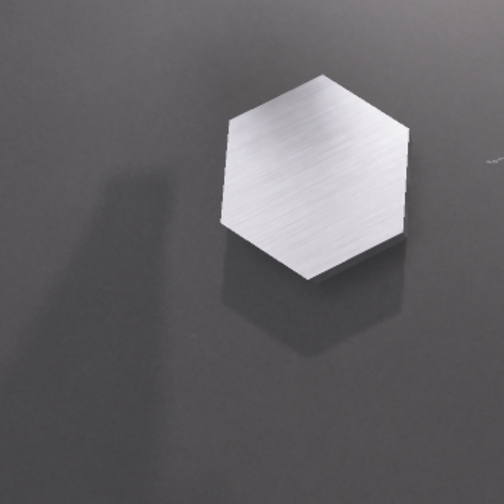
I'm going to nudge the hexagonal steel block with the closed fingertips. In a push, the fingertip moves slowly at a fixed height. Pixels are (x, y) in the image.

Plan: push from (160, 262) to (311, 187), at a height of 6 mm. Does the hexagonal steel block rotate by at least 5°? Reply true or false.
false

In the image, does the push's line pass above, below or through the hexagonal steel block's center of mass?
Through it

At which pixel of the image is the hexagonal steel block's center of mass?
(320, 180)

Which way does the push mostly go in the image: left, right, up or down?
right
